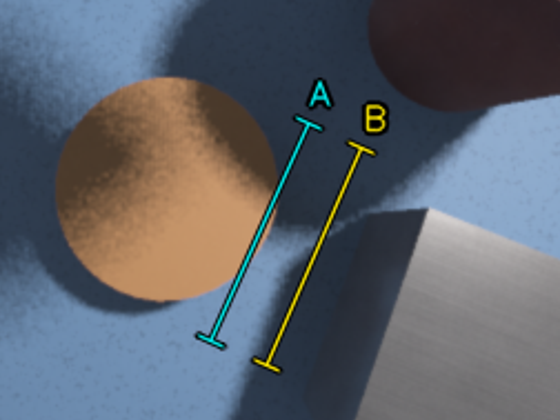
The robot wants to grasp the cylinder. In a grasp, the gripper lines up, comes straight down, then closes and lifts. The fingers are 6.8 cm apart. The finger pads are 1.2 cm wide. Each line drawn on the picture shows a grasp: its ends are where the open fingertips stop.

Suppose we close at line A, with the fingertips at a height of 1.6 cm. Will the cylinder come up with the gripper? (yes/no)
no
